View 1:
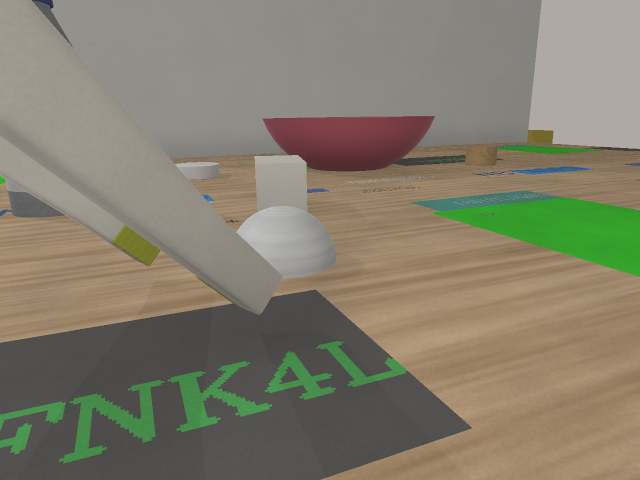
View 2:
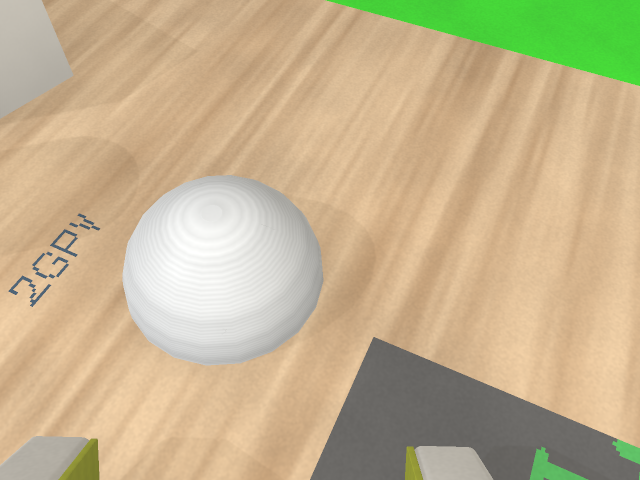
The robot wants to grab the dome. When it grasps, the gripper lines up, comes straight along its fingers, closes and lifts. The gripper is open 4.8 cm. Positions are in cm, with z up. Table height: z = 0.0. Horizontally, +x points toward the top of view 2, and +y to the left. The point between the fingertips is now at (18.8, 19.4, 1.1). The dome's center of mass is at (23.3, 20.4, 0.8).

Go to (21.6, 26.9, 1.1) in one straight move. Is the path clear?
Yes.
